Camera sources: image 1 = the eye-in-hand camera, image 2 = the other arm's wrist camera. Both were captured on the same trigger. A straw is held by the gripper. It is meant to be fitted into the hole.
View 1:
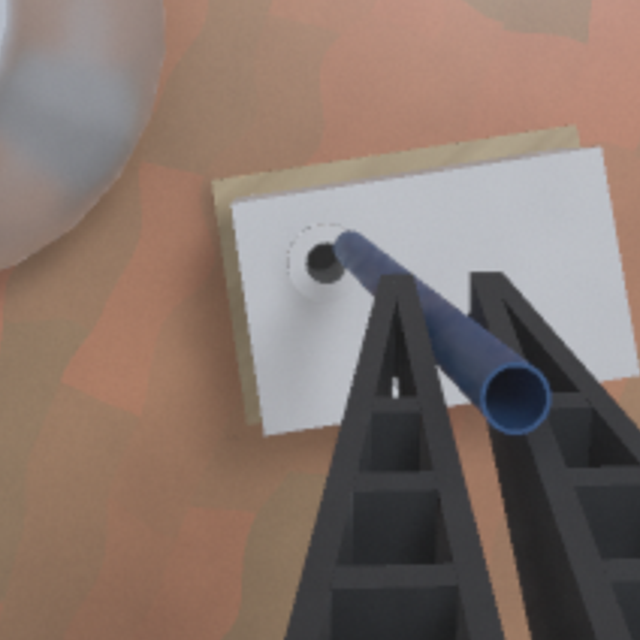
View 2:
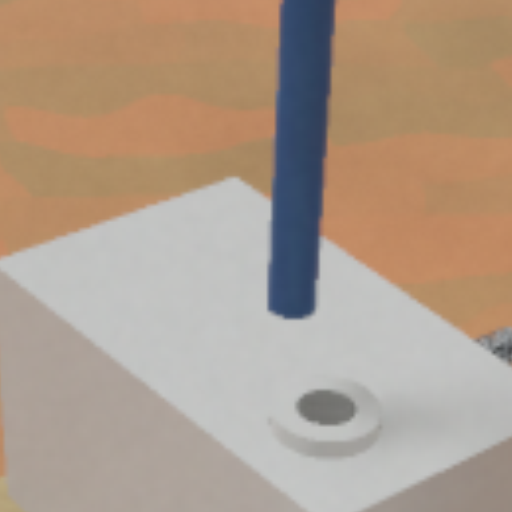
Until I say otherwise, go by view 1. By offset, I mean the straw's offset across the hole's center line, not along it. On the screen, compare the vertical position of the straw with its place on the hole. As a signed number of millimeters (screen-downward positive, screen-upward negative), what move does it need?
+3 mm
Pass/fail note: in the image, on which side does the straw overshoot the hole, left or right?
Right
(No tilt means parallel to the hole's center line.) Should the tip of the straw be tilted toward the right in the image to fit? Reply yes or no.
yes
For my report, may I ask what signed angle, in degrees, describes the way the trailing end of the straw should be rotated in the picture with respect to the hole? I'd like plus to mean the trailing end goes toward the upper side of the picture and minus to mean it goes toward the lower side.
+2°
